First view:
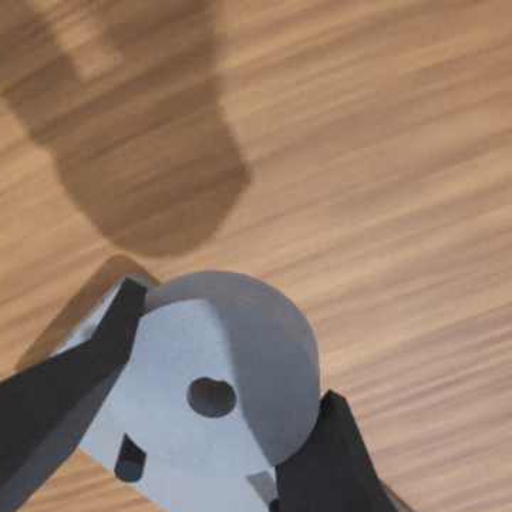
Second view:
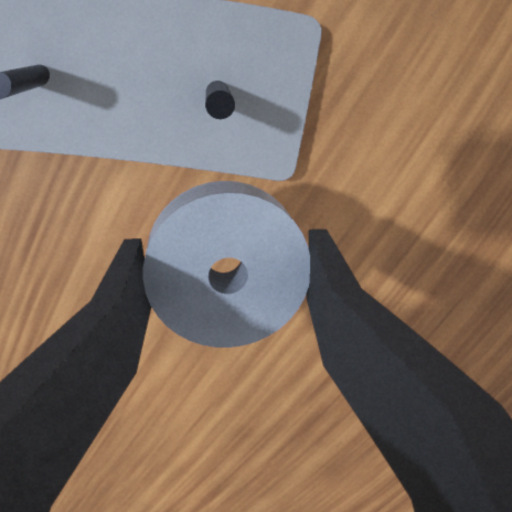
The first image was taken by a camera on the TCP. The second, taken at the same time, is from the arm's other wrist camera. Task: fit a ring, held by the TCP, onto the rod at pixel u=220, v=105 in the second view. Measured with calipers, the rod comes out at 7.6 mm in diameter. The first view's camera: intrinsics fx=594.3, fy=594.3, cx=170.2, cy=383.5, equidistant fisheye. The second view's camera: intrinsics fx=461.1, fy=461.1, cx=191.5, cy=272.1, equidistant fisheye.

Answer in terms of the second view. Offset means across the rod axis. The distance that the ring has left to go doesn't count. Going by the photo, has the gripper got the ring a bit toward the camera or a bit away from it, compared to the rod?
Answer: A bit away from the camera, 41.6 mm.
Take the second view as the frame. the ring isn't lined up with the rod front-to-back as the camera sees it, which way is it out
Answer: back, away from the camera
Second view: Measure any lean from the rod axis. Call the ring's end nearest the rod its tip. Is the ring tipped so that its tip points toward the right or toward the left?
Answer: Its tip points toward the left.
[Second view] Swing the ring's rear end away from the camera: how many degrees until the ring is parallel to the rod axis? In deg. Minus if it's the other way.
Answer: 4
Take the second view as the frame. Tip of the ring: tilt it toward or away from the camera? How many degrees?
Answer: Toward, 4°
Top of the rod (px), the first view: (128, 472)
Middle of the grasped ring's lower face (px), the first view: (219, 361)
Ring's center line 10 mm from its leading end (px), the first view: (213, 386)
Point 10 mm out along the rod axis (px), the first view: (121, 498)
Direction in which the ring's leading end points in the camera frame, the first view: [0.19, -0.55, 0.81]
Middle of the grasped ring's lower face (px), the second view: (223, 255)
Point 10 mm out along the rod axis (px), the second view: (221, 110)
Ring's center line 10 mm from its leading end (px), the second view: (226, 270)
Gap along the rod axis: 2.1 mm
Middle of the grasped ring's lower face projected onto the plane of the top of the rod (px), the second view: (223, 252)
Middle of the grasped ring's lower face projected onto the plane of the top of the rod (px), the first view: (220, 356)
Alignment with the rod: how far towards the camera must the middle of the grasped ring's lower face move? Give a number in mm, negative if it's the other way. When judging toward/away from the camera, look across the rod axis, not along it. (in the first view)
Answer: -38.3
